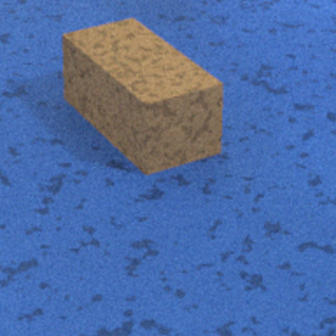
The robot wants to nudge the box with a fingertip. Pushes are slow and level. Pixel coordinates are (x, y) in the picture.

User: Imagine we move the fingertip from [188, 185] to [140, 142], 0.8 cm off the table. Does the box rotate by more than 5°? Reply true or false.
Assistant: true
